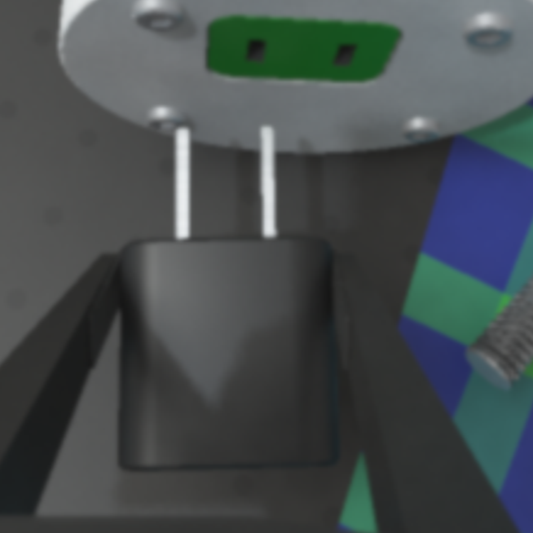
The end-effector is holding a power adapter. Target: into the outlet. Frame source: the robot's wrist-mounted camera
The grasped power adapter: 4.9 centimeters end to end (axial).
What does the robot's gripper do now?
Swing the power adapter's rear end 2.3° left and 2.9° toward the camera, pivoting on its leading end. Roll it 4.4° clockwise, as seen from its rear end. Move the power adapter 10.8 mm right and 13.8 mm toward the camera. Then slide it straight in.

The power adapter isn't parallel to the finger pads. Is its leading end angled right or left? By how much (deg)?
left, 1.3°

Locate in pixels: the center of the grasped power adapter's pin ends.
(225, 131)

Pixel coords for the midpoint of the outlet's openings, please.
(300, 52)

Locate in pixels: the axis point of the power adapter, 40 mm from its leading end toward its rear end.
(228, 399)

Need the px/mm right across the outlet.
7.0

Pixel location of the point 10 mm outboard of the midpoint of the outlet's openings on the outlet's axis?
(300, 118)

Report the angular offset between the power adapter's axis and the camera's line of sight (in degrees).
73.0°

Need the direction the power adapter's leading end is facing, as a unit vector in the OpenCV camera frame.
[-0.02, -0.96, 0.27]

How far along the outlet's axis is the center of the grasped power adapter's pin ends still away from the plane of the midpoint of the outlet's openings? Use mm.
7.2 mm

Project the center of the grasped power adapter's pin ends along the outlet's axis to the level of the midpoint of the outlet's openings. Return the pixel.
(227, 88)

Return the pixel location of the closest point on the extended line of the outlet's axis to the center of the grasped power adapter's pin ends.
(300, 99)

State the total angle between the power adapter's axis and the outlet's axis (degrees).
3.7°
